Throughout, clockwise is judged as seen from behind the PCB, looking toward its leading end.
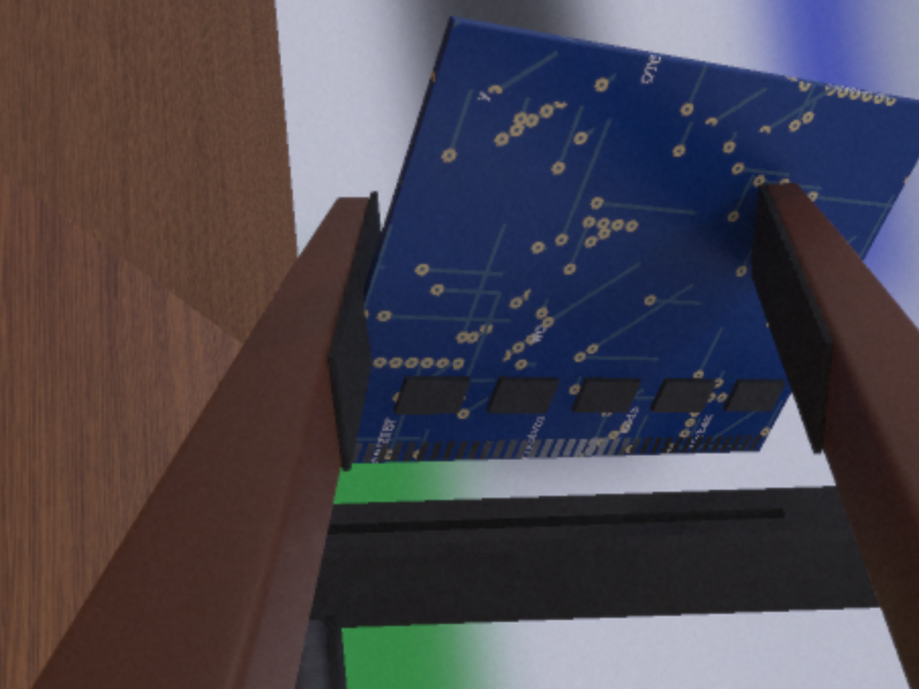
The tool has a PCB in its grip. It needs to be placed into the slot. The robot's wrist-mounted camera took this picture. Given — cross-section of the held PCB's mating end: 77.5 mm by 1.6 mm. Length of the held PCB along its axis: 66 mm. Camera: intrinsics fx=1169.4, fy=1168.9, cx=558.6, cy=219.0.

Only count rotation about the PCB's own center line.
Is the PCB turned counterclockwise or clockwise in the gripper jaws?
counterclockwise
